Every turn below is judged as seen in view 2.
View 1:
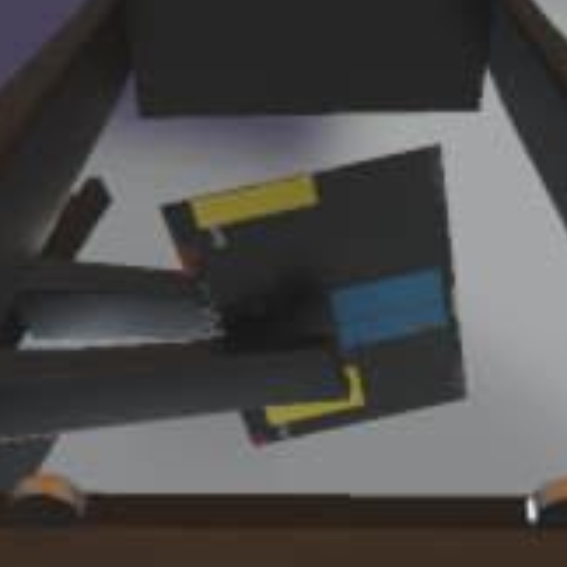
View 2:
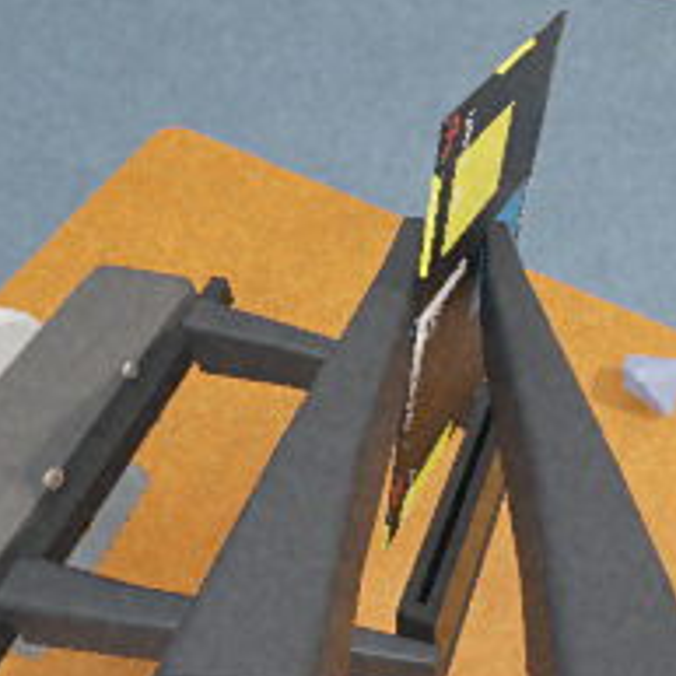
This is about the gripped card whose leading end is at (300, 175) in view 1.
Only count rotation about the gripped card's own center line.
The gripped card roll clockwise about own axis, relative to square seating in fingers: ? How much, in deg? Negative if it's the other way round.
21.0
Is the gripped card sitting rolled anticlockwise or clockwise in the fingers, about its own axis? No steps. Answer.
Clockwise
